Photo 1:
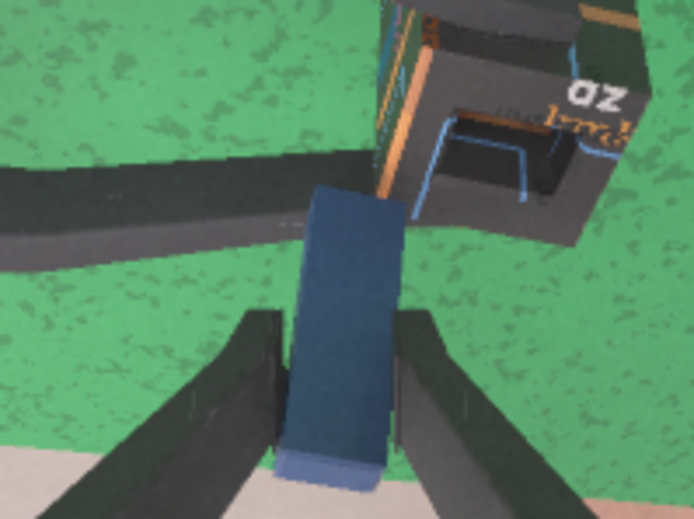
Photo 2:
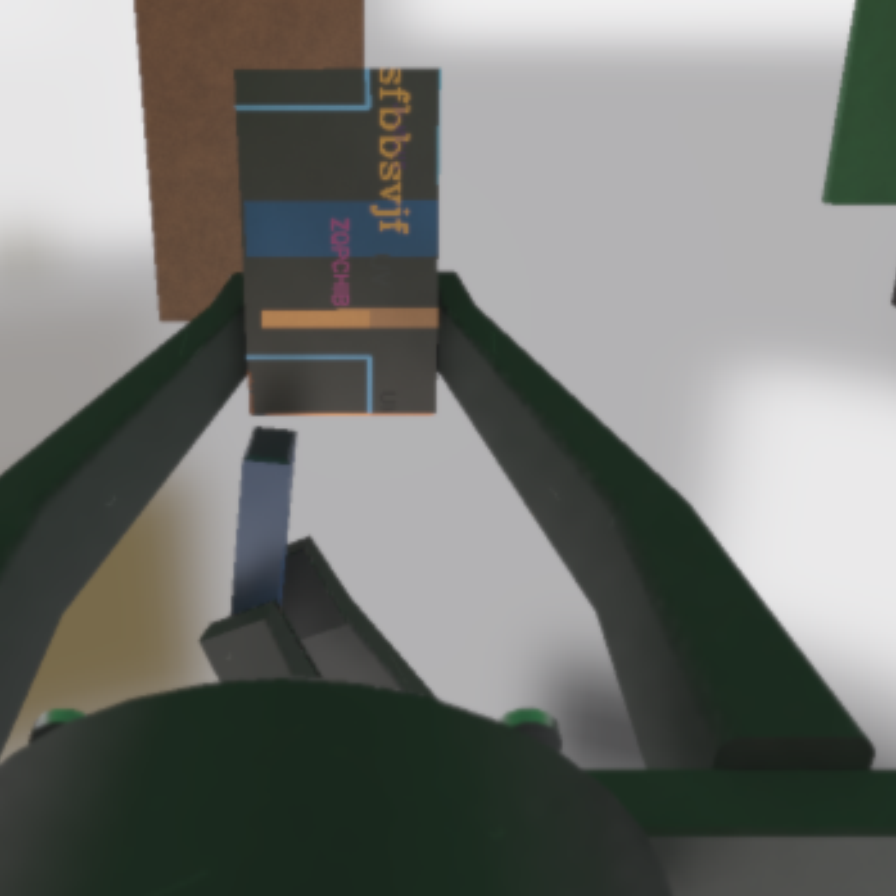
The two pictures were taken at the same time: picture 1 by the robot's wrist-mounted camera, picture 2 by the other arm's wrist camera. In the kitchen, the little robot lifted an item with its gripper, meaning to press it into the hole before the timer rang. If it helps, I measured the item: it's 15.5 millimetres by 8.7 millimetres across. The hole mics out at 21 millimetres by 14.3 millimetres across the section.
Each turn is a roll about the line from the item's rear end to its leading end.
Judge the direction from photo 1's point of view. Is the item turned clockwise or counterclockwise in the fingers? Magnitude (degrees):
clockwise, 13°

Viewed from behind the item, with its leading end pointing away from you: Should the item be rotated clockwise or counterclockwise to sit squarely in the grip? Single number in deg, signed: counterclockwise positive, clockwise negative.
13
